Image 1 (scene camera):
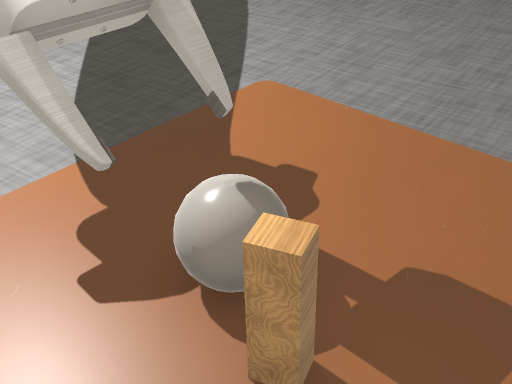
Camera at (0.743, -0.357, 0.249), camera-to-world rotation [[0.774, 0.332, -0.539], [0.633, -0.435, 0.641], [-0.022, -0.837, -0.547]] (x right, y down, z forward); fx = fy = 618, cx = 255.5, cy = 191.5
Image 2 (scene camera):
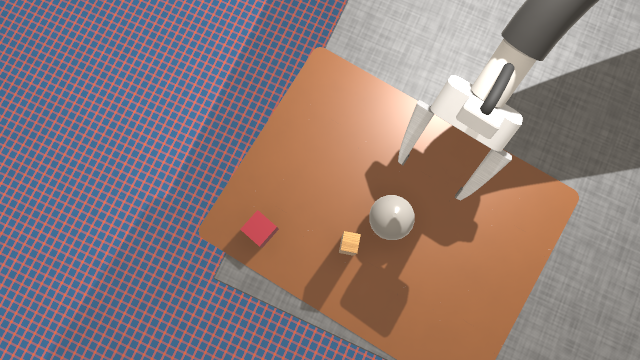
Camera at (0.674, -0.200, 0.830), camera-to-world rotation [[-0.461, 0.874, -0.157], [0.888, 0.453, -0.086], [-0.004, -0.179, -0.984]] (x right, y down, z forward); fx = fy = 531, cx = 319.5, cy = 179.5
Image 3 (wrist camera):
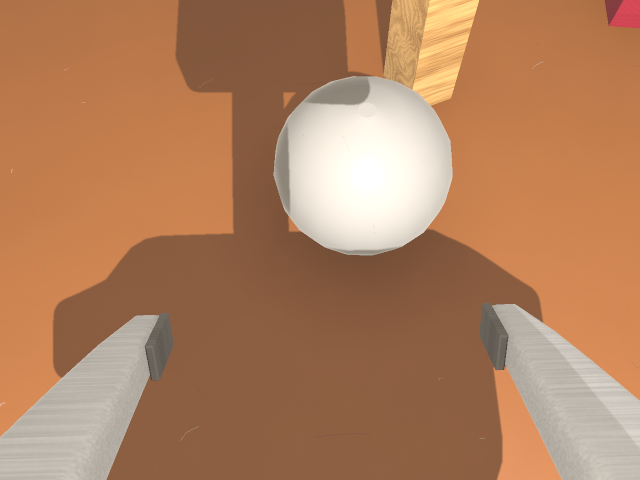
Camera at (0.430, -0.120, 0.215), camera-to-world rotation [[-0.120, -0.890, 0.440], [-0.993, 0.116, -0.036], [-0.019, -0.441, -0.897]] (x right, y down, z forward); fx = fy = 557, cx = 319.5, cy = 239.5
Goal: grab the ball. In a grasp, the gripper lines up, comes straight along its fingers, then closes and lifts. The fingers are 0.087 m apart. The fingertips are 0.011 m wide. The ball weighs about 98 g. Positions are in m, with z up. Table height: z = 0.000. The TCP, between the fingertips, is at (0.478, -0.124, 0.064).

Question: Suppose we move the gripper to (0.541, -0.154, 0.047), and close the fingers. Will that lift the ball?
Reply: Yes
